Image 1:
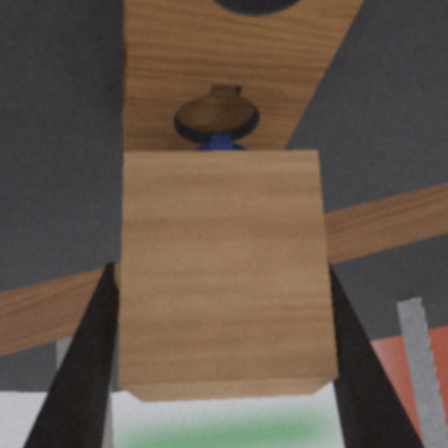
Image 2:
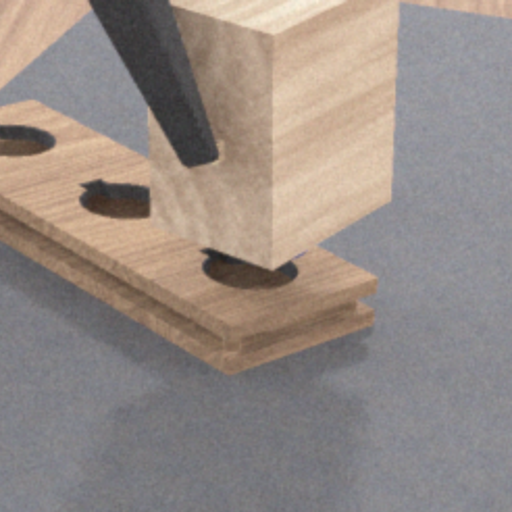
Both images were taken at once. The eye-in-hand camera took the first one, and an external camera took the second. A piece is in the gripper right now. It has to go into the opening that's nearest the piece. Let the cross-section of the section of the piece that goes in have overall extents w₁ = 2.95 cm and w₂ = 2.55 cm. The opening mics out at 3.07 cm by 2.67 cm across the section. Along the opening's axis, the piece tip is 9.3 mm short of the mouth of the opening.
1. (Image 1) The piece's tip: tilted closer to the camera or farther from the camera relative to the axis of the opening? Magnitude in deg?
1.2° farther

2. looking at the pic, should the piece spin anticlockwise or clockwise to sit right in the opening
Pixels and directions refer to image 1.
clockwise

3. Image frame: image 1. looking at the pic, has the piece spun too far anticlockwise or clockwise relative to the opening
anticlockwise

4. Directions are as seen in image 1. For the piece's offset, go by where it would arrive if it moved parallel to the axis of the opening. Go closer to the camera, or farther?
Closer.

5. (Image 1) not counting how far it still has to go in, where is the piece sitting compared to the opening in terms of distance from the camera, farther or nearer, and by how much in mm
farther, 7.1 mm
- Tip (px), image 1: (221, 158)
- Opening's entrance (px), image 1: (216, 121)
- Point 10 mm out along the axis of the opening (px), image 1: (219, 149)
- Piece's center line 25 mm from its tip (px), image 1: (223, 228)
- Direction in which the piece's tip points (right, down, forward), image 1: [-0.05, -0.96, 0.28]
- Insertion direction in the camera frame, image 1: [-0.12, -0.96, 0.26]
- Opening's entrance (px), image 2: (250, 268)
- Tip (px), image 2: (272, 246)
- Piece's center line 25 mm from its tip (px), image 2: (273, 164)
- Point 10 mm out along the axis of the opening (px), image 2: (252, 236)
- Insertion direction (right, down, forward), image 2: [-0.08, 0.85, 0.51]
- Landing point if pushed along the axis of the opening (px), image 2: (270, 275)
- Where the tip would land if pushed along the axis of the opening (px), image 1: (218, 133)

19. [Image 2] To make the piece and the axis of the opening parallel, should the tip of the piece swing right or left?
Left

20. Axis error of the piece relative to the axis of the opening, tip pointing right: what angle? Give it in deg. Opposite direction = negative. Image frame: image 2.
3.2

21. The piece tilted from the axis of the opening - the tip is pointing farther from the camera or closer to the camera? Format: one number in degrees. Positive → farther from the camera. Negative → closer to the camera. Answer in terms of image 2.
2.6
